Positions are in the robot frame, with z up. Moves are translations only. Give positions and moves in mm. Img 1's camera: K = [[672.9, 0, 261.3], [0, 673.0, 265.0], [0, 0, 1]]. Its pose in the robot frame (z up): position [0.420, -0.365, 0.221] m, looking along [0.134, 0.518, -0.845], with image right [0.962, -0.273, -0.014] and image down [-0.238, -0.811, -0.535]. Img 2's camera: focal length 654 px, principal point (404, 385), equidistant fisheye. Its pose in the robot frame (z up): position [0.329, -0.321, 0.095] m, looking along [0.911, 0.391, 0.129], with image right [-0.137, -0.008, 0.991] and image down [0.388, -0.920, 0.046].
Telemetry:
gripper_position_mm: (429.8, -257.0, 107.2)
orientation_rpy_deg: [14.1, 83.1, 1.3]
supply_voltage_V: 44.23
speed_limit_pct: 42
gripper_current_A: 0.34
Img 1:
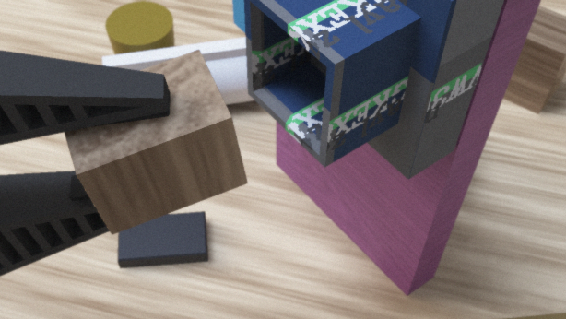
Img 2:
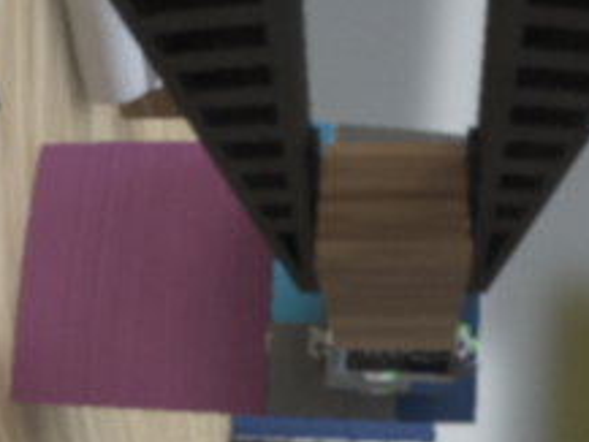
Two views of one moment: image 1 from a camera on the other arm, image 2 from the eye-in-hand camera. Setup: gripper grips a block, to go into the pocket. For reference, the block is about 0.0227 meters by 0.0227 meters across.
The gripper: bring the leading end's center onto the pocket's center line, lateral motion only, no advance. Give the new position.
(430.5, -259.0, 110.9)
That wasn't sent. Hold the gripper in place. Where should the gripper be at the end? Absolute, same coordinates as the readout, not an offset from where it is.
(429.8, -257.0, 107.2)
